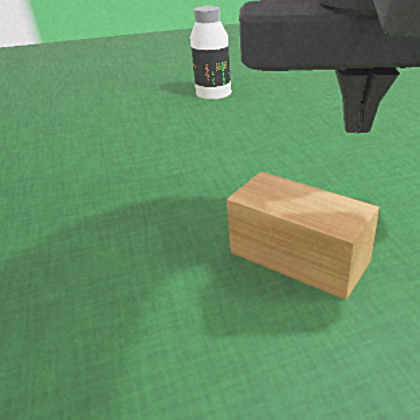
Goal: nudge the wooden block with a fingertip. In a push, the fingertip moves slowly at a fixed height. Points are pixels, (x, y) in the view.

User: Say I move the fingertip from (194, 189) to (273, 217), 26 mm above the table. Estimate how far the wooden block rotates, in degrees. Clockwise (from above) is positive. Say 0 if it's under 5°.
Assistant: 0
